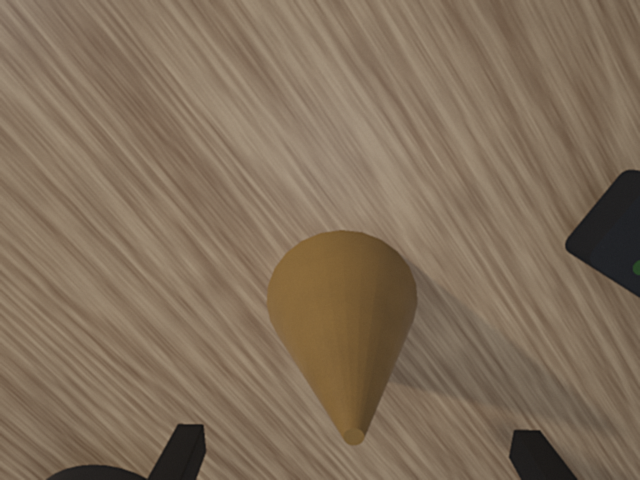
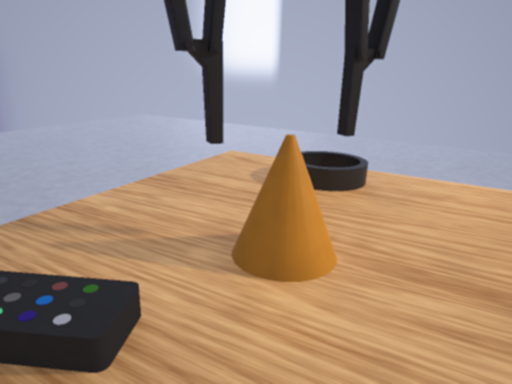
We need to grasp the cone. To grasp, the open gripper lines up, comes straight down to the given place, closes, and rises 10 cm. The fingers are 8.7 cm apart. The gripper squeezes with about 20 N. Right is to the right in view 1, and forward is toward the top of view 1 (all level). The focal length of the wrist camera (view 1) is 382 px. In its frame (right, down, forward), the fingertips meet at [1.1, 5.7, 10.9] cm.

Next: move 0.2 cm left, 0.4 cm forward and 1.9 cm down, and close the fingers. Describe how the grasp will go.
It's held firmly, and lifts cleanly.

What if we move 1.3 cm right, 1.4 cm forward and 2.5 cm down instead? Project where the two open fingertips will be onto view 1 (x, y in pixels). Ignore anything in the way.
[262, 347] and [520, 351]

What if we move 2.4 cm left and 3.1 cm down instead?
[166, 371] and [405, 375]

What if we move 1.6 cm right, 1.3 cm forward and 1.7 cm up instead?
[246, 449] and [622, 456]

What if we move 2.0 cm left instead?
[136, 438] and [440, 443]

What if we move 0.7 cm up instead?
[197, 459] and [523, 465]
